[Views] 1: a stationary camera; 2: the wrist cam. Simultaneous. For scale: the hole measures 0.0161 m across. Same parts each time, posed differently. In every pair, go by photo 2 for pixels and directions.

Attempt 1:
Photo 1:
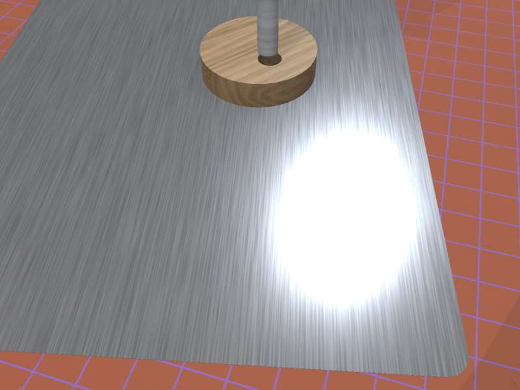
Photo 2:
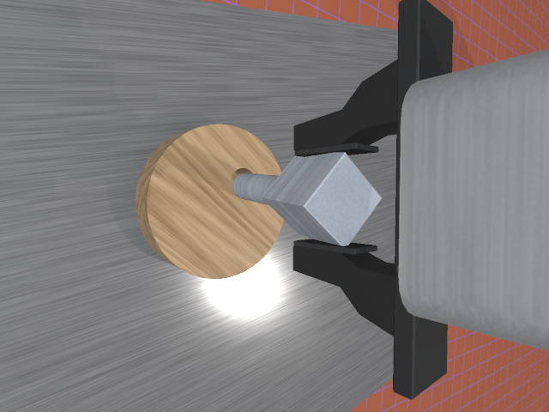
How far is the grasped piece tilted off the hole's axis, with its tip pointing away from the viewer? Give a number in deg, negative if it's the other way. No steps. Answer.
8.5
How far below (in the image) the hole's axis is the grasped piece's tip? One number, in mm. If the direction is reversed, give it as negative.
1.5
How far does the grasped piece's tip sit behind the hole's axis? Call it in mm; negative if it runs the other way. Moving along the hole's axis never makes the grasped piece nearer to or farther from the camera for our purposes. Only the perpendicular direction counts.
-1.2
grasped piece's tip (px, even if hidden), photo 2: [243, 185]
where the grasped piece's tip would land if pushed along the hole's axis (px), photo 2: [241, 185]
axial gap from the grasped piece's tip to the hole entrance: 2.1 mm

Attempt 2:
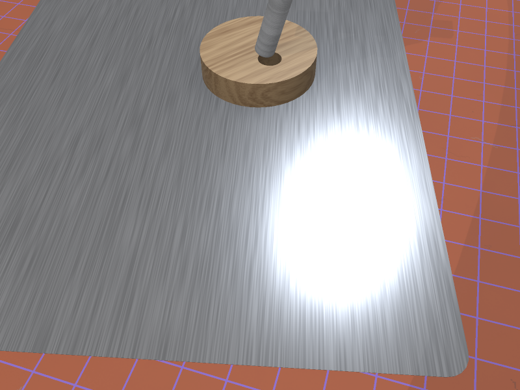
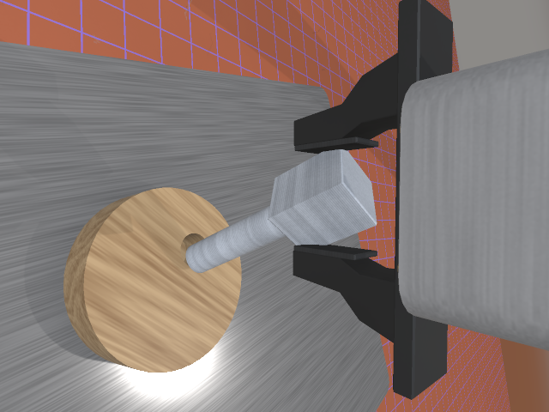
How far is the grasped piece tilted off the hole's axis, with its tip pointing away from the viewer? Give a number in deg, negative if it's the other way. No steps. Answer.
-6.2
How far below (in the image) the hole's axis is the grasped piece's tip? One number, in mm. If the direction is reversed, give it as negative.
4.6
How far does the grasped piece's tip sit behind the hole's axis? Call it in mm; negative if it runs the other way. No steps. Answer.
-2.4
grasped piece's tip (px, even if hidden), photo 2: [194, 260]
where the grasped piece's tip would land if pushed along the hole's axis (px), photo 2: [191, 260]
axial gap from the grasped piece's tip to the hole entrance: 2.7 mm

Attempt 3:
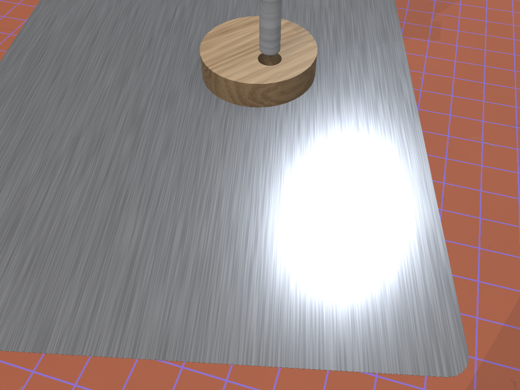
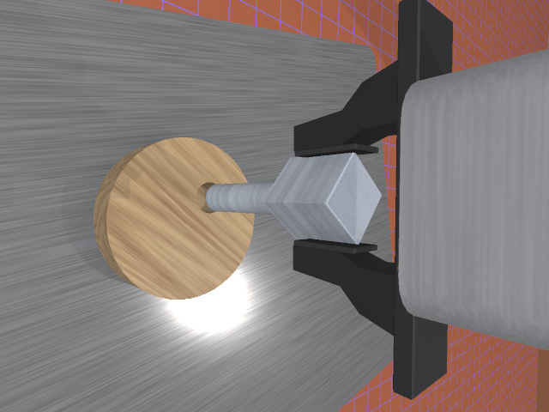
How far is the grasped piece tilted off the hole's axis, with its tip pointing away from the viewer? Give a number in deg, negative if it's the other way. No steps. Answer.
0.0
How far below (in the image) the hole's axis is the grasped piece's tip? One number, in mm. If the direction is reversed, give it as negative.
0.0
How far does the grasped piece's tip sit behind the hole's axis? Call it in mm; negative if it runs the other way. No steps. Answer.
0.0
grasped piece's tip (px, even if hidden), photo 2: [215, 197]
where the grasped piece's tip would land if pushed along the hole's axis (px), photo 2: [209, 197]
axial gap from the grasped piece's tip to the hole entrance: 5.3 mm
